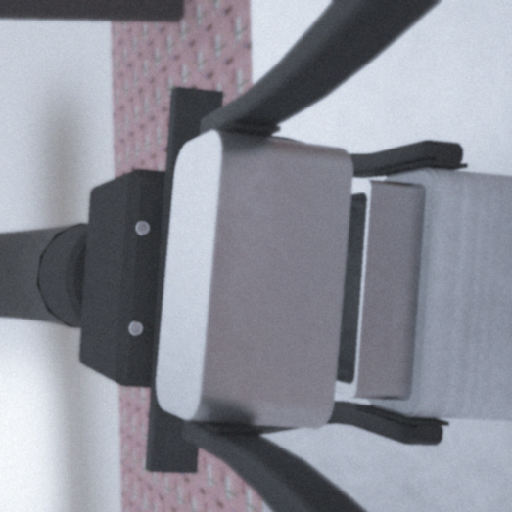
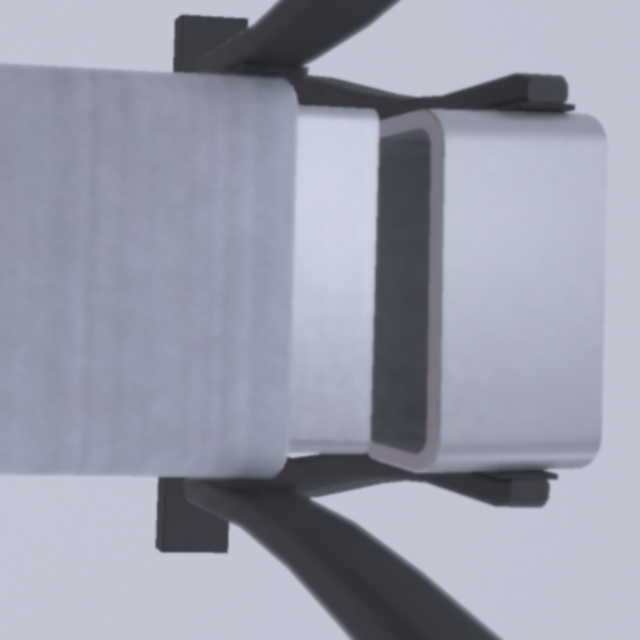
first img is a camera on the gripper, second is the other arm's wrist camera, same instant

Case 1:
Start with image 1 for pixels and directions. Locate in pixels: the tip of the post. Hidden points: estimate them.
(343, 287)
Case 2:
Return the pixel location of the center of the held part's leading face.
(310, 287)
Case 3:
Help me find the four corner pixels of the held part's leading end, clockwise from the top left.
(292, 162), (356, 142), (332, 434), (270, 413)
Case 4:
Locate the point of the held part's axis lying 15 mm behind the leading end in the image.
(227, 279)
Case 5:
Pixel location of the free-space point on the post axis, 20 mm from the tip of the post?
(240, 280)
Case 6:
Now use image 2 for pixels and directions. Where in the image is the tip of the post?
(346, 282)
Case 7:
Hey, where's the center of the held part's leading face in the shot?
(395, 291)
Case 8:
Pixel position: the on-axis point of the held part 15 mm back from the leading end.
(501, 291)
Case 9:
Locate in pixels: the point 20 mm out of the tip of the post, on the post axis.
(504, 287)
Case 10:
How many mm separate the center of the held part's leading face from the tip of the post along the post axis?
12.5 mm
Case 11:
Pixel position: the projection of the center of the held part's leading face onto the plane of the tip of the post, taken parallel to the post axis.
(304, 288)
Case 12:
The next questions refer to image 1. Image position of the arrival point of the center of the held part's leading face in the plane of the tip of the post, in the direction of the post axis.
(379, 292)
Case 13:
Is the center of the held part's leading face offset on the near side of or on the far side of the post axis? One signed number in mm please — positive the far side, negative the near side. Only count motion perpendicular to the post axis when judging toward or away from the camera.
-11.1
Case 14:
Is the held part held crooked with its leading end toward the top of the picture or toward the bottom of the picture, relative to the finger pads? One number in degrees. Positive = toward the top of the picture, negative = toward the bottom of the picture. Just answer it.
-2
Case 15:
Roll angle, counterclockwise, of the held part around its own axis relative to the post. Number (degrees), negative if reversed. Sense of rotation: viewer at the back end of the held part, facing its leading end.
2
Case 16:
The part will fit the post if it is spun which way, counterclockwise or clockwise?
clockwise
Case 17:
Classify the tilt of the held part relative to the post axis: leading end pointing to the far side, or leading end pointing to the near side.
far side
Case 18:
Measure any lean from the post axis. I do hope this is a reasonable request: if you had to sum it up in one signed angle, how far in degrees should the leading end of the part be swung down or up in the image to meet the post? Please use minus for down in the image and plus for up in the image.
+2°
